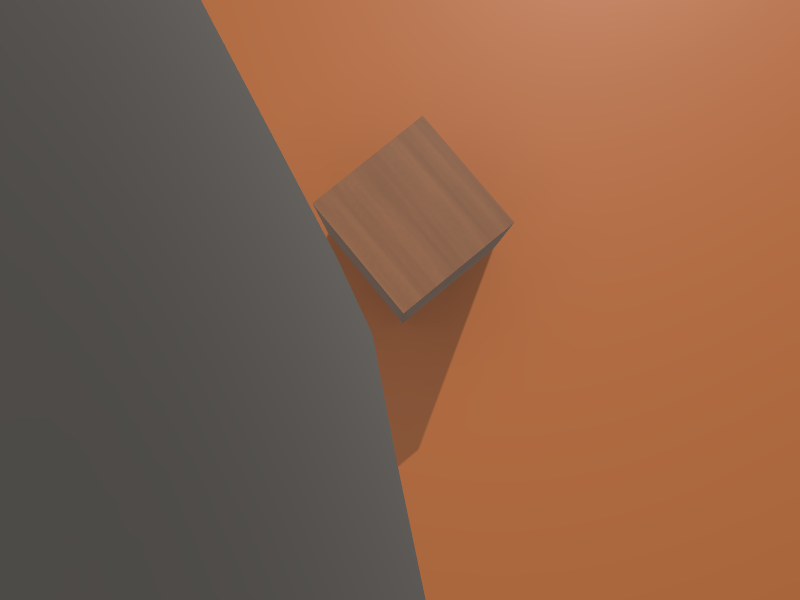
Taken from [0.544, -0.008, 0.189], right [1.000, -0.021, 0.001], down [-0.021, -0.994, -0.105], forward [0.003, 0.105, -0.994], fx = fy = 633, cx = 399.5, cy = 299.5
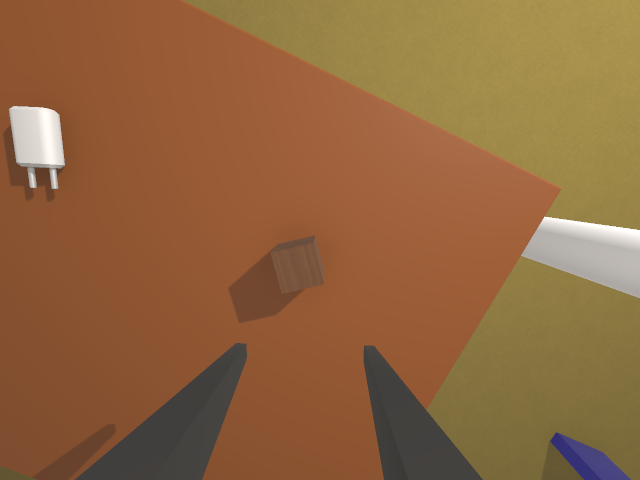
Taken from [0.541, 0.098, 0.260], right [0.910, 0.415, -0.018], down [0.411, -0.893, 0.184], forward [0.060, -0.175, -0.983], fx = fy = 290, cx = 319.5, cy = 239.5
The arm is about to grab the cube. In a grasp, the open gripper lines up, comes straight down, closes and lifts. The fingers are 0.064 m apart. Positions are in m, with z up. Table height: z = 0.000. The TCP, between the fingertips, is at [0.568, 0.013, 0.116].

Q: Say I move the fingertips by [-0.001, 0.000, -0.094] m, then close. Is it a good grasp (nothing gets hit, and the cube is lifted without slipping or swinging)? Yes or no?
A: No

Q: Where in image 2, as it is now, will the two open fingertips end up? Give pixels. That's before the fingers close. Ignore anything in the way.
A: [274, 289] and [347, 290]

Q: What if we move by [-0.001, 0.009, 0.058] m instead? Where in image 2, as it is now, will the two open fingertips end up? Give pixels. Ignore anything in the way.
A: [209, 418] and [394, 423]

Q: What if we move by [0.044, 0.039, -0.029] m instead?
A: [345, 300] and [447, 302]

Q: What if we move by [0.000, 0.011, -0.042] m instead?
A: [268, 303] and [362, 304]

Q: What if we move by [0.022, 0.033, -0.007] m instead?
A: [307, 310] and [423, 312]

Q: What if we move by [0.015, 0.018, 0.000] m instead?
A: [284, 334] and [403, 336]

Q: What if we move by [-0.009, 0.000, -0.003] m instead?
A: [233, 341] and [348, 343]

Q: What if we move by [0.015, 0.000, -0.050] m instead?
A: [284, 319] and [373, 321]
